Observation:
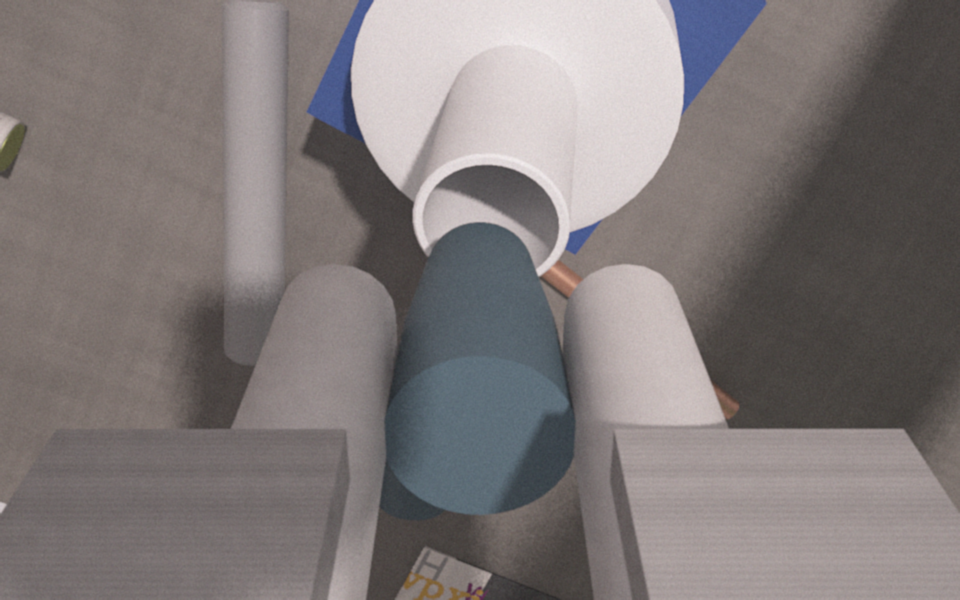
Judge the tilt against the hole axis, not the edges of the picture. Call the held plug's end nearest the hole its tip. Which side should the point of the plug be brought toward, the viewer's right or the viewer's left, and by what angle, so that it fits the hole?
The viewer's right, 5°
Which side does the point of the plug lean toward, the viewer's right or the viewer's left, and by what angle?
The viewer's left, 5°
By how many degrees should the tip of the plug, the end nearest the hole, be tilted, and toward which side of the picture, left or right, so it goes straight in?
5° to the right
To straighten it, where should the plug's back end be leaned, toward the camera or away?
It should be leaned away from the camera.
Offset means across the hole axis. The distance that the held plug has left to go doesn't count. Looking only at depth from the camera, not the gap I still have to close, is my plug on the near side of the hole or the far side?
It's on the far side.
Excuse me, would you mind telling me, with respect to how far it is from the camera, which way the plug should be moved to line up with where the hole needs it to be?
Nearer the camera
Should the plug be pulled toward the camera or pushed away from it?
pulled
